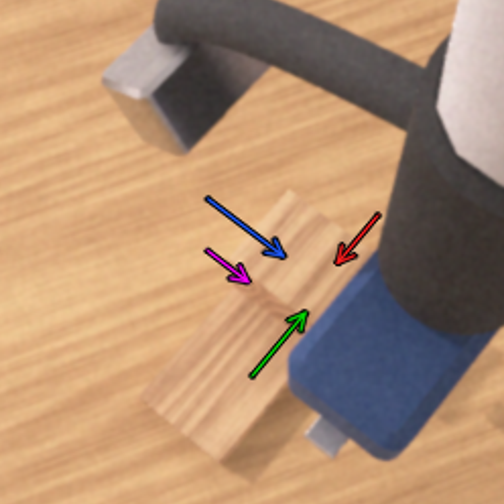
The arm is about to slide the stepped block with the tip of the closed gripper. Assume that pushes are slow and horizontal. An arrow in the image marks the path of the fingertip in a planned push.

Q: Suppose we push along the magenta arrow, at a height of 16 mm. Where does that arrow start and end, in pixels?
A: From (207, 250) to (247, 281)

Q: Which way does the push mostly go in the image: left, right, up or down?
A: right

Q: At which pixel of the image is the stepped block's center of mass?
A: (279, 304)

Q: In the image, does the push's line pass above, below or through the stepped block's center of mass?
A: Through it

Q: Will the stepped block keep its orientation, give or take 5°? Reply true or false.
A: true
